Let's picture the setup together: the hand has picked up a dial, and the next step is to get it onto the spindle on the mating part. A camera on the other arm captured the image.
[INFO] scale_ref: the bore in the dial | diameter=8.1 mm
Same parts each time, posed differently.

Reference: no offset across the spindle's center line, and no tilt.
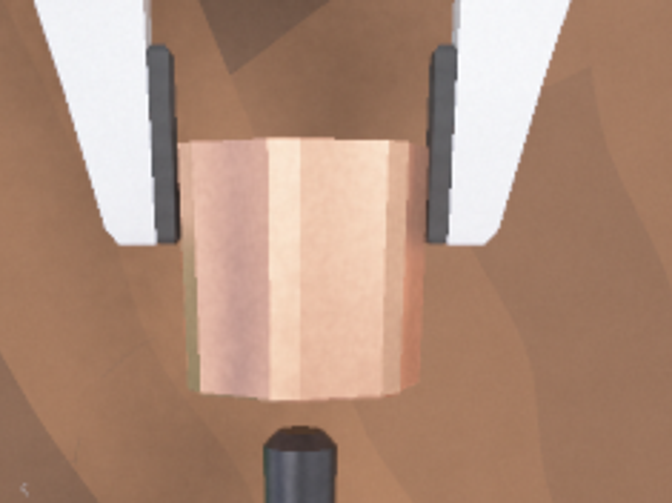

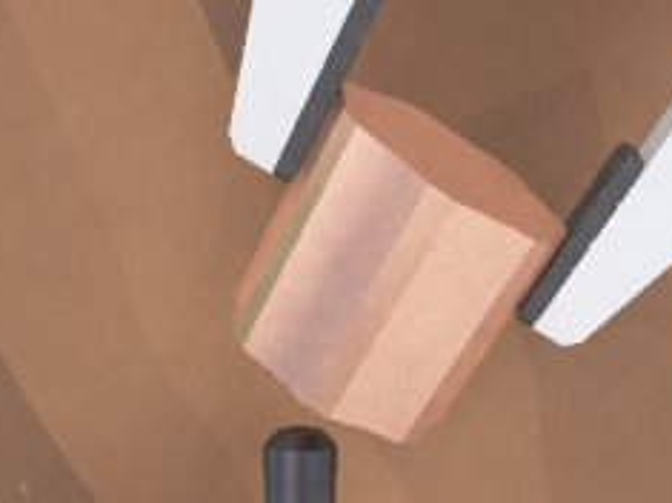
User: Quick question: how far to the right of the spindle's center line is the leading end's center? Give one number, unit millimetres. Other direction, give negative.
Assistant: +3.6
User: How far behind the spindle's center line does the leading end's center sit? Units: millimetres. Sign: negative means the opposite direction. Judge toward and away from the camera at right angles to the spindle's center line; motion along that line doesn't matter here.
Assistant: -1.2
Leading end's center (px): (335, 366)
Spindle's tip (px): (300, 430)

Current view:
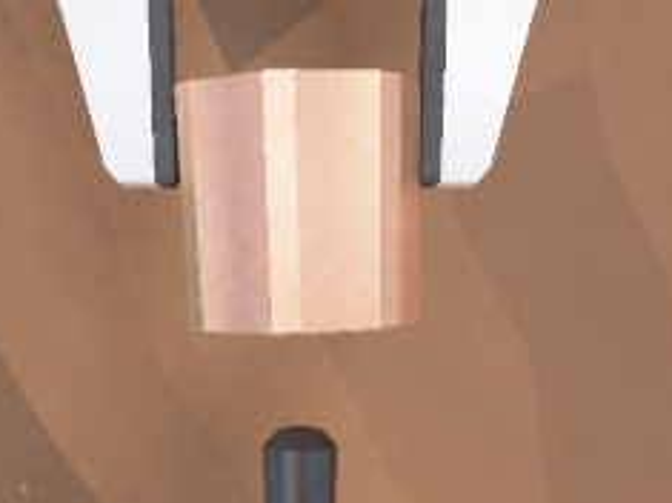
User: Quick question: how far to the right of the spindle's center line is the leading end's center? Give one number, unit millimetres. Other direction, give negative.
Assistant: +0.1
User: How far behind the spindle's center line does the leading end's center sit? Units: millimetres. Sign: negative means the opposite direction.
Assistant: +4.4
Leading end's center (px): (301, 325)
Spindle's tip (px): (300, 430)

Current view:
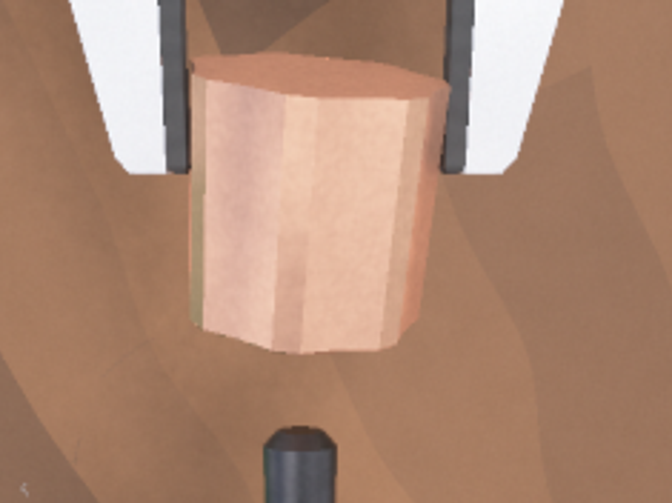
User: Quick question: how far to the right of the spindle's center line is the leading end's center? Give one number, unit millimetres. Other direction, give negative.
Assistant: +0.1
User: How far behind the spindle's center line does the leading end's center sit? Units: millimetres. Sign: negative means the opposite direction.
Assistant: +4.3
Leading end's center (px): (301, 313)
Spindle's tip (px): (300, 430)
